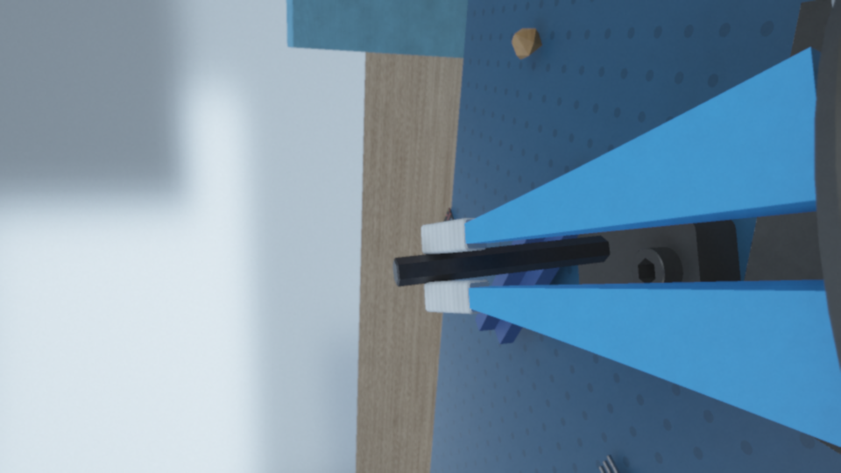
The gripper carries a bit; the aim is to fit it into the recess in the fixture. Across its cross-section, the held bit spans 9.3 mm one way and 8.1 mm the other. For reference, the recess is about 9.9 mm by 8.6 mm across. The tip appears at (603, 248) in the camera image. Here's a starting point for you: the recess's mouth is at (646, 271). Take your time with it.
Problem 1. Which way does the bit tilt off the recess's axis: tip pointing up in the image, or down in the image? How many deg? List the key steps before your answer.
Tip at (603, 248)
50 mm back along its center line: (466, 264)
If it were straight, that would be at (469, 255)
The difference has a component of 8.3 px down in the image
At about 3.11 px/mm, that's 8.3 / 3.11 = 2.7 mm
Its tail end leans asin(2.7 / 50) = 3° that way, so its tip points up in the image
So: 3° up
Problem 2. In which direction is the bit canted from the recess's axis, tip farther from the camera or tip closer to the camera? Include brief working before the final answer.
If it were straight, the bit would be seen about 54° from end-on
It's seen about 59° from end-on
Its tail end leans 59 - 54 = 5° farther from the camera, so its tip points closer to the camera
So: Closer
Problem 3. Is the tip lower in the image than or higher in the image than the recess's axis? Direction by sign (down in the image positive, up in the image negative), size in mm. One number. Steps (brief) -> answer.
Tip at (603, 248), recess at (646, 271)
Gap along the axis ≈ 17.0 mm
Pushed straight in, it lands at (645, 246)
Its miss has a component of 25.4 px up in the image
Scale that way ≈ 2.83 px/mm
Offset = 25.4 / 2.83 = 9.0 mm
So: -9.0
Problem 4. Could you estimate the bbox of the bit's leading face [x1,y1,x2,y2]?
[598, 237, 610, 259]
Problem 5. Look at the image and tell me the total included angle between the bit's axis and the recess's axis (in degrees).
5
